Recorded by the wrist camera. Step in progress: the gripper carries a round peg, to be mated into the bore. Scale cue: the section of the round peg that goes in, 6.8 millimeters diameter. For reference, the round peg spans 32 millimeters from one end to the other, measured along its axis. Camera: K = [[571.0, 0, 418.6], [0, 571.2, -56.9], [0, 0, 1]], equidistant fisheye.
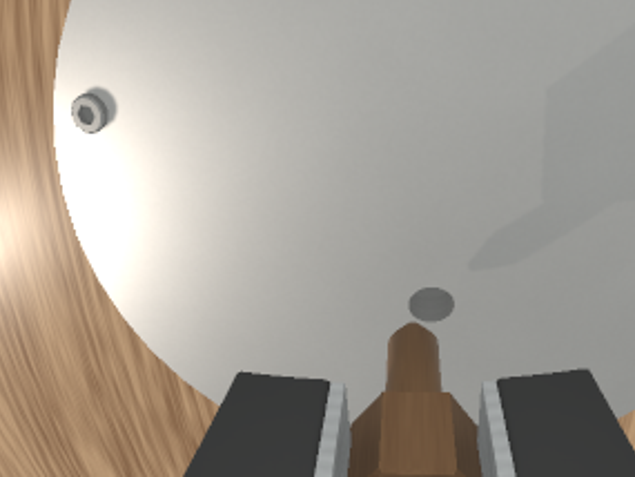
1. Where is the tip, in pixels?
(412, 327)

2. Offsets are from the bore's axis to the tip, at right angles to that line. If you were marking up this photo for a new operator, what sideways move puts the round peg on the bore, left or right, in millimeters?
Right, 2.9 mm

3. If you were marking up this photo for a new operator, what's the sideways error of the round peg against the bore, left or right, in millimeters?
Left, 2.9 mm

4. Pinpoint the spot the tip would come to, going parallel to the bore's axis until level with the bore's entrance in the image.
(412, 297)

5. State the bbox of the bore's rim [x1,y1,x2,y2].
[408, 287, 454, 322]

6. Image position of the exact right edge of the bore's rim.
(454, 304)

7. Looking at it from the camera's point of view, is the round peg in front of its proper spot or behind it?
front

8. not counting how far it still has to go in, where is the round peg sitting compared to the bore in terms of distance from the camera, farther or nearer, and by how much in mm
nearer, 1.6 mm

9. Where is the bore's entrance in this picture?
(431, 305)

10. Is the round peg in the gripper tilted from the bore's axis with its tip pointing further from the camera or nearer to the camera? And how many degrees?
0°

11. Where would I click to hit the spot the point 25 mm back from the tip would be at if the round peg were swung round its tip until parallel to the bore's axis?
(414, 455)
